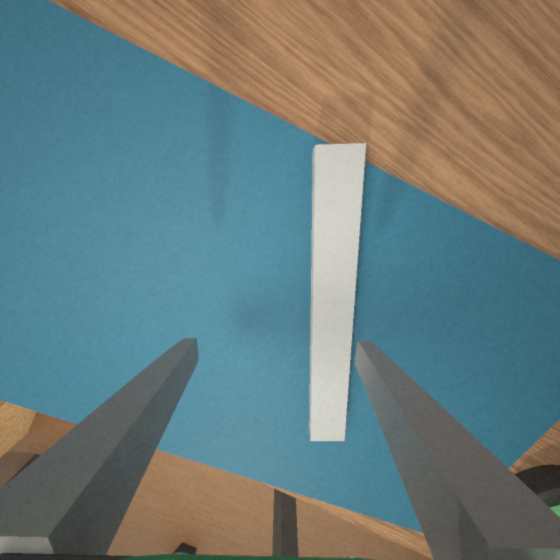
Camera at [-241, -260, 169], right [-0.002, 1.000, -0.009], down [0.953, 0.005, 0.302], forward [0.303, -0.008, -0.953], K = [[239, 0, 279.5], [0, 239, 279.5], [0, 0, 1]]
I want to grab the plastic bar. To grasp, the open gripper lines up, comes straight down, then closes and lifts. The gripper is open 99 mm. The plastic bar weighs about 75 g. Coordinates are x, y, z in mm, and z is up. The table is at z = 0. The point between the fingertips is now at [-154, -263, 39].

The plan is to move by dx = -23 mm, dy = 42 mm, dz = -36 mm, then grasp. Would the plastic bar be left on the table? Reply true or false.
false
